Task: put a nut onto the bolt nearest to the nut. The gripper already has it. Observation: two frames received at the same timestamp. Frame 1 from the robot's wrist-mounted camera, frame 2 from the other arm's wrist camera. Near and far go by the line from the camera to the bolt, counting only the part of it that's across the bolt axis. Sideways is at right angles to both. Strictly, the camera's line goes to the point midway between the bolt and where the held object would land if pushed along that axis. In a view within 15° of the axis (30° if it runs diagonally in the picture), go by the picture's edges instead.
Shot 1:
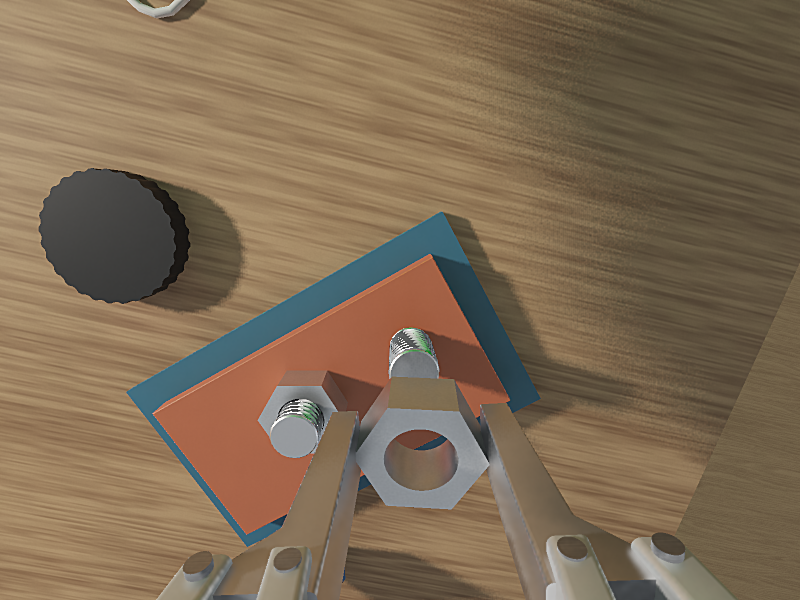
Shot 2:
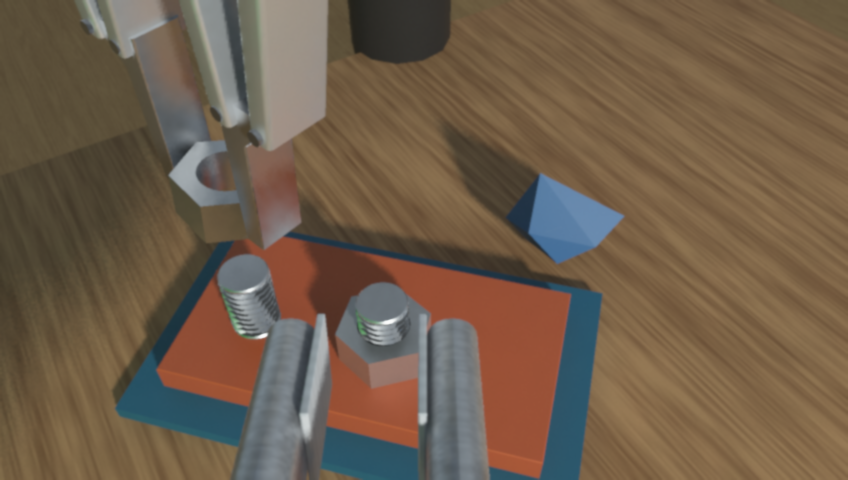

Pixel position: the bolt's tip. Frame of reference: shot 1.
(414, 373)

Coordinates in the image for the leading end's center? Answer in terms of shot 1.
(420, 423)

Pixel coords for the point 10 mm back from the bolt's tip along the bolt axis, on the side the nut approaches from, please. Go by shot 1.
(416, 384)

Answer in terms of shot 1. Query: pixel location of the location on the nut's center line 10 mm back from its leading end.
(420, 444)

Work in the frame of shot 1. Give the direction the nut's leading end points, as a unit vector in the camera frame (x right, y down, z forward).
[0.05, -0.32, 0.95]

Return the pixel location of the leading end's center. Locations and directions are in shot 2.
(231, 207)

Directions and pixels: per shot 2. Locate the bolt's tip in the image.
(242, 272)

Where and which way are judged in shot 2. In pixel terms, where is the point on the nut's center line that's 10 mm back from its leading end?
(229, 186)

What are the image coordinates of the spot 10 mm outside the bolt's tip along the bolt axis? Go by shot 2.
(237, 254)

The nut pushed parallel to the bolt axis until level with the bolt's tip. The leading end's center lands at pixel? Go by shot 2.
(248, 268)

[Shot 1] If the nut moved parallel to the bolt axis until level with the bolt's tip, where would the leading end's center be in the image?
(414, 380)

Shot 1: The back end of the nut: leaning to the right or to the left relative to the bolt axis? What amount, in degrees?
5 degrees left

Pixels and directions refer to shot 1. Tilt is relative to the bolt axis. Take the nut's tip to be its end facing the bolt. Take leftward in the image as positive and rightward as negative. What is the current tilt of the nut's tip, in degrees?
-5°

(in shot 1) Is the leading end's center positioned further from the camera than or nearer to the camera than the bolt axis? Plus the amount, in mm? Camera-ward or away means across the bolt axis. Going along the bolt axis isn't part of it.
2.8 mm further

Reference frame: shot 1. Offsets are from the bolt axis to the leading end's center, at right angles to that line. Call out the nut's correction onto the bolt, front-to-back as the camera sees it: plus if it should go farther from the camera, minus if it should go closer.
-2.8 mm

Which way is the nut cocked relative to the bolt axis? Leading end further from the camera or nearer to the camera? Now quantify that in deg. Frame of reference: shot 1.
5 degrees nearer

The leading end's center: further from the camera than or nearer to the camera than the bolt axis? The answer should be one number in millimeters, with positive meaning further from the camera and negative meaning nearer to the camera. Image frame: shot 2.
+1.3

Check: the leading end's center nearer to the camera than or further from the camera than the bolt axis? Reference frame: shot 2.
Further
